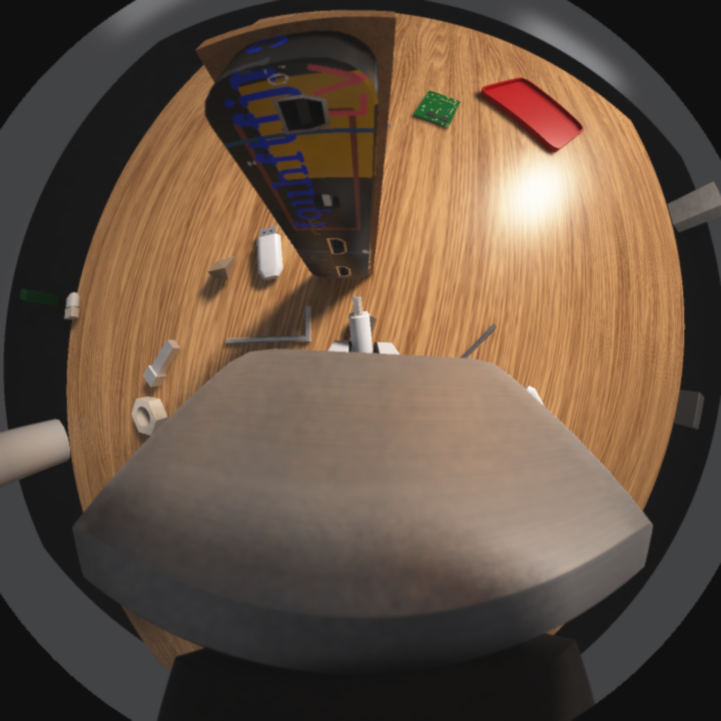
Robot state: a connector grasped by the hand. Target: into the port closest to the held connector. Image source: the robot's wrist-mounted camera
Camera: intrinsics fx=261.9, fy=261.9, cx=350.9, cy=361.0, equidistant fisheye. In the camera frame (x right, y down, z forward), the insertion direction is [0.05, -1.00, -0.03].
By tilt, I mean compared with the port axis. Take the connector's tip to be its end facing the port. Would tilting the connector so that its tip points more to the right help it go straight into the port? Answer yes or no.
yes
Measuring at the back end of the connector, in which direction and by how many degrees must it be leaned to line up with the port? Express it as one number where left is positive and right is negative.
+10°
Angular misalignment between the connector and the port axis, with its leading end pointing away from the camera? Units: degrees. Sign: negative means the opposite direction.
-16
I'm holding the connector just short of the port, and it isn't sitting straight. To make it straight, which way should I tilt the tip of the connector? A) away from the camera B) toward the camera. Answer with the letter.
A
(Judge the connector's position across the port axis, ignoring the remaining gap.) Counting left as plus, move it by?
7 mm
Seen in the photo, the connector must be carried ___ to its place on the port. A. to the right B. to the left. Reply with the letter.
B
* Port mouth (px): (344, 271)
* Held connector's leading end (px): (356, 297)
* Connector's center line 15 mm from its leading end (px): (359, 325)
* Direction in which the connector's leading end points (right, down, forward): [-0.11, -0.94, -0.31]
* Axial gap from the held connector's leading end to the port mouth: 14 mm
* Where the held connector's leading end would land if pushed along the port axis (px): (357, 272)
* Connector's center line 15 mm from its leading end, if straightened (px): (355, 325)
